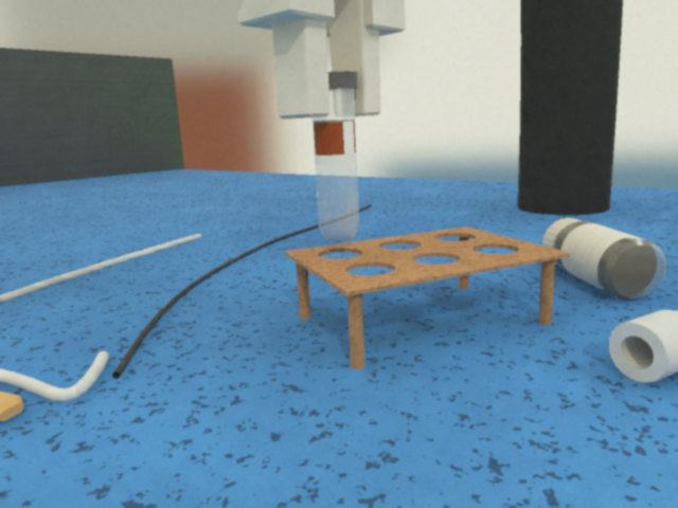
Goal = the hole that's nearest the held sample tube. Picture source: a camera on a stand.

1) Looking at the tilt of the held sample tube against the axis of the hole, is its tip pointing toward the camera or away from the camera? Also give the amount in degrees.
Away, 1.9 degrees

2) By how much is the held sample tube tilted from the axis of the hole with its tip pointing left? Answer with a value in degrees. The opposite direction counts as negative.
-0.3

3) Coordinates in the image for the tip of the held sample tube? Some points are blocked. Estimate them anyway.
(339, 241)

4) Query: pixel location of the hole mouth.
(340, 253)

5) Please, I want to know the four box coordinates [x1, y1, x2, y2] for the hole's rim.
[318, 248, 362, 258]

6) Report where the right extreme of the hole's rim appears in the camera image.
(362, 252)

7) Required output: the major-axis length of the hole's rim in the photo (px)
44 px

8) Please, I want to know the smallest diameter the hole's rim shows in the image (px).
10 px

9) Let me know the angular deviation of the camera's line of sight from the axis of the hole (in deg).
76.4 degrees

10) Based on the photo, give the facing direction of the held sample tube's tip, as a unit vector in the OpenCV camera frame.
[0.05, 0.96, 0.27]

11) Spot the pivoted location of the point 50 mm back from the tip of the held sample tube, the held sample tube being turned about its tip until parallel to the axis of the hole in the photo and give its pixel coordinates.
(334, 120)

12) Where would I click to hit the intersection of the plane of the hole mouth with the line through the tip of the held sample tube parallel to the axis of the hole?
(340, 251)
